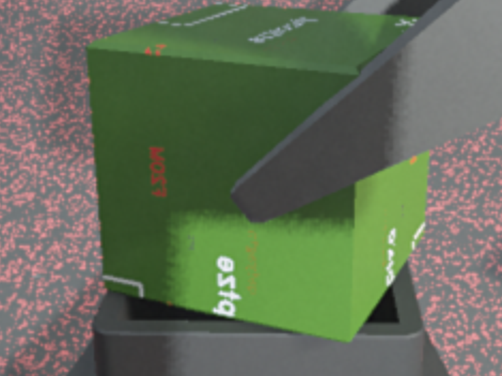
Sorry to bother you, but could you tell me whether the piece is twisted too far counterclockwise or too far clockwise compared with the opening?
Clockwise
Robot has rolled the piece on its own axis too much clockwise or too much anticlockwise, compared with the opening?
clockwise
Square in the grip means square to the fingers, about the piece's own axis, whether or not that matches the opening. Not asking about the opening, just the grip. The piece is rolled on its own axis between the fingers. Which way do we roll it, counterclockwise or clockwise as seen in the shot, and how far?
Counterclockwise, 22°
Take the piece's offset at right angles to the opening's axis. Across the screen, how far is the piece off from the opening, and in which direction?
2.1 mm to the right
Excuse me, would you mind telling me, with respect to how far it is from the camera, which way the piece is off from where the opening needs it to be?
Too near the camera
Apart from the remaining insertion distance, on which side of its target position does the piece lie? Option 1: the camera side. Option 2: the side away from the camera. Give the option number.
1
